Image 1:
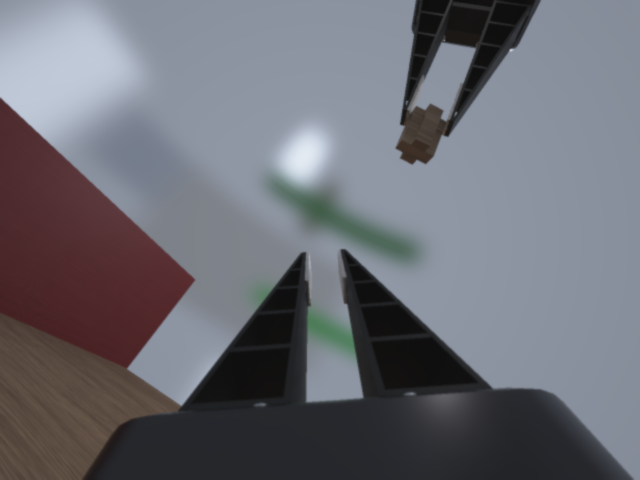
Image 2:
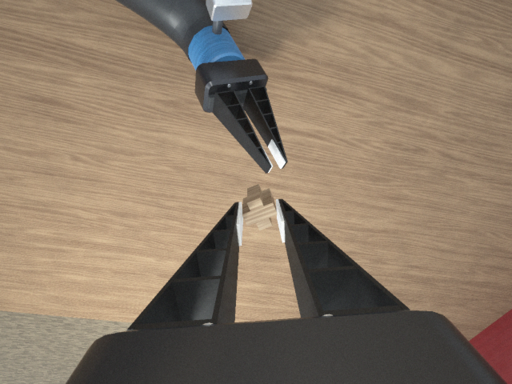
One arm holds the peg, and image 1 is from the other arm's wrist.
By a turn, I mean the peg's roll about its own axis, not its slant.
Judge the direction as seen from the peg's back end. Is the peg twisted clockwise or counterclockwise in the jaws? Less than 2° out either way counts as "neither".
Counterclockwise
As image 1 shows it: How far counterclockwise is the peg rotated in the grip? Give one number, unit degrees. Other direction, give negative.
-18
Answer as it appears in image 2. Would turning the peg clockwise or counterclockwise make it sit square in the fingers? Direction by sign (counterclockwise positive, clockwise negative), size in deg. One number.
-18
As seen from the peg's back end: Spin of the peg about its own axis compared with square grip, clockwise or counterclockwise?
Counterclockwise
